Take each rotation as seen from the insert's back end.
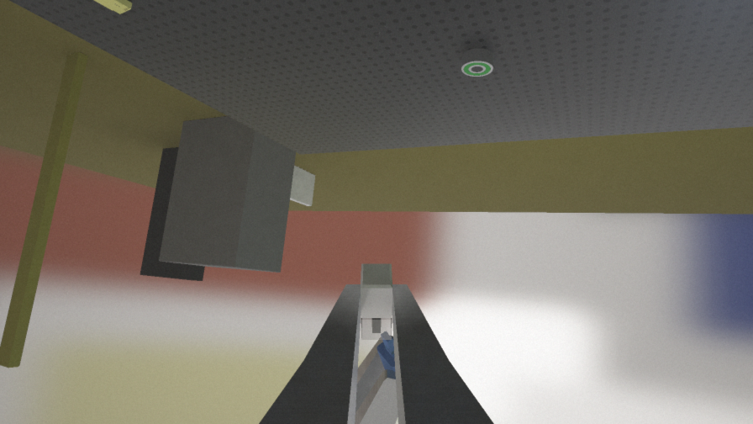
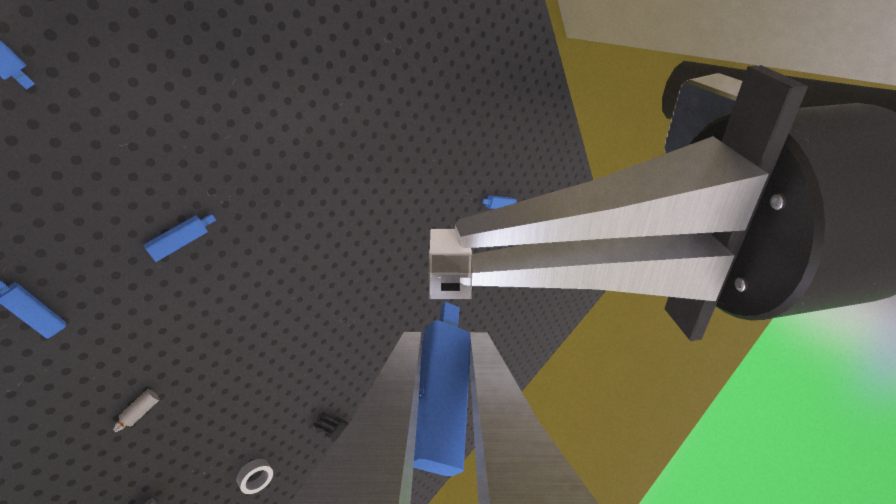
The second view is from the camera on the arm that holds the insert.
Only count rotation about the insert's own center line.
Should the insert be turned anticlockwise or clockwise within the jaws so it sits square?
Anticlockwise

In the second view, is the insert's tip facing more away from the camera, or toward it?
Away
